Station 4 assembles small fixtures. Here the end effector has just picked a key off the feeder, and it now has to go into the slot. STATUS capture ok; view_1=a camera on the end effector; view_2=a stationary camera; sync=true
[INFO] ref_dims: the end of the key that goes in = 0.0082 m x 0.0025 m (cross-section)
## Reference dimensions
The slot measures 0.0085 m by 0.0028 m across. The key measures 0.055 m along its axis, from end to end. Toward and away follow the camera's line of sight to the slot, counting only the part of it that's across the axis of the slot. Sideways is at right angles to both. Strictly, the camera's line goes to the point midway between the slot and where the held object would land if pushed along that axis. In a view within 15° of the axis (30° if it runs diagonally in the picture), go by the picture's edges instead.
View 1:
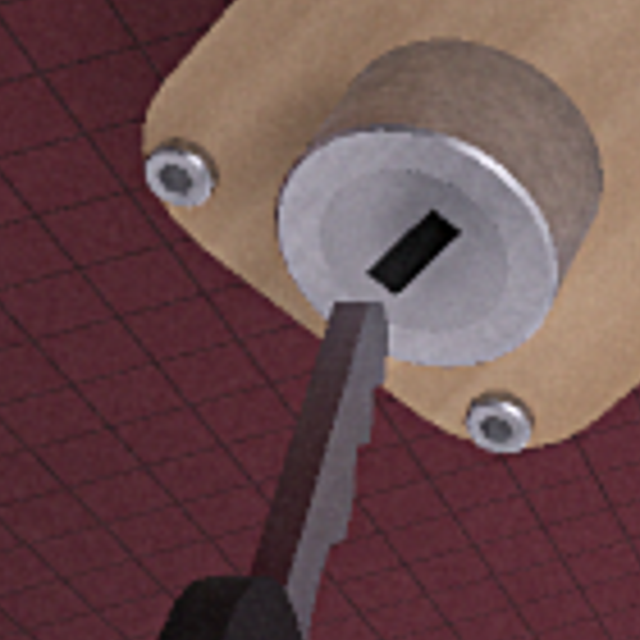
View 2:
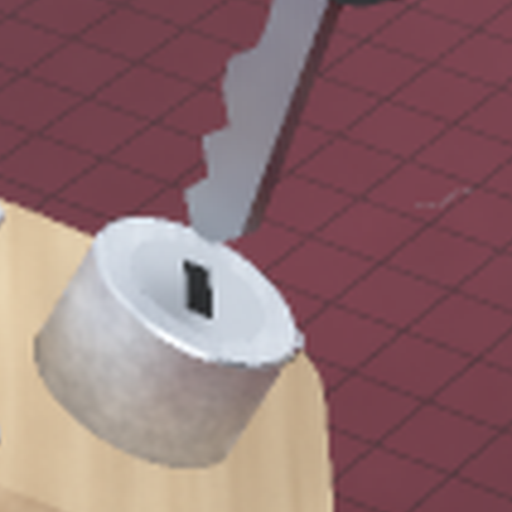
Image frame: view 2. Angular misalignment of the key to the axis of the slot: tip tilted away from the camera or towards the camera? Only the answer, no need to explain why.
away

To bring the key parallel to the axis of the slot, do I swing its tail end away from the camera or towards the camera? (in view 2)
away

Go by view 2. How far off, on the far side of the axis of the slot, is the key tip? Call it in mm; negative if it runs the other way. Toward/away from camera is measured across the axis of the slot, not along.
3.9

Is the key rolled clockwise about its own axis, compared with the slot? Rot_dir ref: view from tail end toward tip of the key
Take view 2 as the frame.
no

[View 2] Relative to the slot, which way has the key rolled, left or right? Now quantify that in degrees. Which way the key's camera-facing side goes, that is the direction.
42° right

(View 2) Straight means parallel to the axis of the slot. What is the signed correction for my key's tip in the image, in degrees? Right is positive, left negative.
-10°

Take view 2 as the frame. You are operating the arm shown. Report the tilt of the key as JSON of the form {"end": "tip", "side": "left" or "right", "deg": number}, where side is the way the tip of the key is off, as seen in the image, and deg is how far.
{"end": "tip", "side": "right", "deg": 10}

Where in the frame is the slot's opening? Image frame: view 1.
(413, 252)

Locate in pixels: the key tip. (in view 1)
(369, 315)

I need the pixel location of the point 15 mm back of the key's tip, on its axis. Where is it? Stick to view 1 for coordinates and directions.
(325, 467)

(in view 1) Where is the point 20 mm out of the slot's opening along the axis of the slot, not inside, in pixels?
(310, 423)

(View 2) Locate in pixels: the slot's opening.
(198, 289)

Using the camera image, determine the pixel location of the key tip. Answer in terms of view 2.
(210, 234)

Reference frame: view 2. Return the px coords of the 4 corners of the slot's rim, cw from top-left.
(183, 259), (210, 270), (212, 320), (186, 309)

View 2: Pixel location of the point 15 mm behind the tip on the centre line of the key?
(258, 104)

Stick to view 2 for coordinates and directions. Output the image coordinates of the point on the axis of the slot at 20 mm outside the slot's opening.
(299, 126)

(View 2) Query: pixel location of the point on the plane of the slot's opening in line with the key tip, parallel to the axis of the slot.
(192, 263)

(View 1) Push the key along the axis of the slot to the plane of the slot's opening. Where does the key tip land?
(386, 288)

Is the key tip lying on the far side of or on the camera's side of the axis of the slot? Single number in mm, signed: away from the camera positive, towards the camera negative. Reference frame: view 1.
4.2

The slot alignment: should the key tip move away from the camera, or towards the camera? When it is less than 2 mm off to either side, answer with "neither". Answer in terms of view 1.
towards
